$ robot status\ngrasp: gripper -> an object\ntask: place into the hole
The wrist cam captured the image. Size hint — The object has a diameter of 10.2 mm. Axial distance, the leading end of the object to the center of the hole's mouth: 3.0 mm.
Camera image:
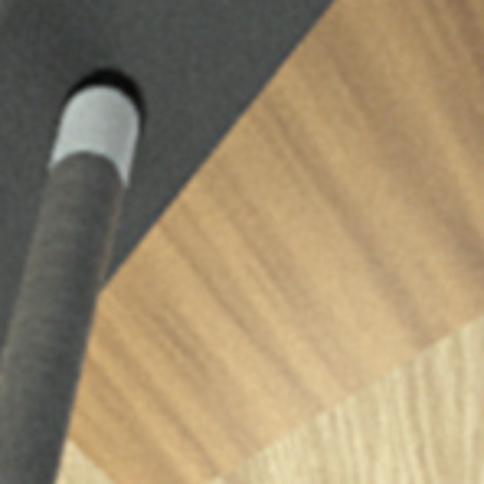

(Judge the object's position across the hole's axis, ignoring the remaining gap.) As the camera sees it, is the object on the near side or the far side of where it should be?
the near side

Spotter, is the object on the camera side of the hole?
Yes

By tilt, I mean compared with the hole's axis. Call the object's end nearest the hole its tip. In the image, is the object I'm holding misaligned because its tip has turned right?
Yes

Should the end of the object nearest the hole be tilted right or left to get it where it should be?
left

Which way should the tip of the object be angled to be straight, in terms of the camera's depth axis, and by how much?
Away from the camera, 16.6°

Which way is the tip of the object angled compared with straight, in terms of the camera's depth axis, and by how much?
Toward the camera, 16.6°
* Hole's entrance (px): (103, 117)
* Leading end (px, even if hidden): (101, 120)
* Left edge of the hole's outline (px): (63, 120)
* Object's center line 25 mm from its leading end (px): (65, 268)
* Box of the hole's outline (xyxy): [63, 70, 143, 161]
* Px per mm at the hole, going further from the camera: 8.4
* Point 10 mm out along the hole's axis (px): (101, 151)
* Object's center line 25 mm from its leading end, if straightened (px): (95, 214)
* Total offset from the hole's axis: 1 mm
